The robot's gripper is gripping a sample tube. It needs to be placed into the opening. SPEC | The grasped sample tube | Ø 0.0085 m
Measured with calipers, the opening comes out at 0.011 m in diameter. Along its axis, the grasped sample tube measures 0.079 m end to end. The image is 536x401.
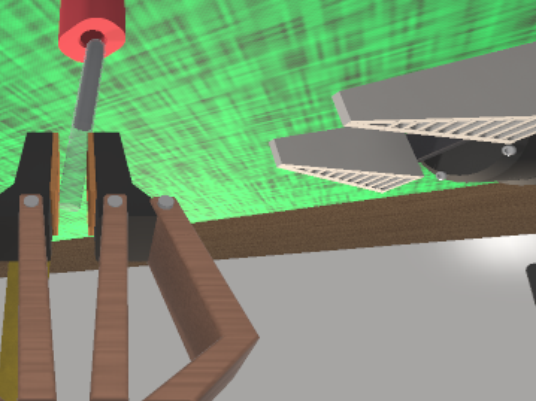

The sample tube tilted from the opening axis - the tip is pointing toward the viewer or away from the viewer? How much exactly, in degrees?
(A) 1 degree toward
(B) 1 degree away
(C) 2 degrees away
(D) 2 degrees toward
C

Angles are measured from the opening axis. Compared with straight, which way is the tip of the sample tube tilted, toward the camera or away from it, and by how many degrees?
Away from the camera, 2°

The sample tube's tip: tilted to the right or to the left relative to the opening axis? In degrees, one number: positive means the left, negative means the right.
-7

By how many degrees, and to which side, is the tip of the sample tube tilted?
7° to the right

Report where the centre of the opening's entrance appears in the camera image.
(92, 40)

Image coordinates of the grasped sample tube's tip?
(97, 41)

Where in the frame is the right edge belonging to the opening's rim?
(104, 40)

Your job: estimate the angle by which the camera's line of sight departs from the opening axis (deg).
50 degrees

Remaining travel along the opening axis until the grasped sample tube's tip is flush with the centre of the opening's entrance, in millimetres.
2 mm

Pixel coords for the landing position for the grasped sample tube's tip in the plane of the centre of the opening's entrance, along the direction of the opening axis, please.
(97, 38)
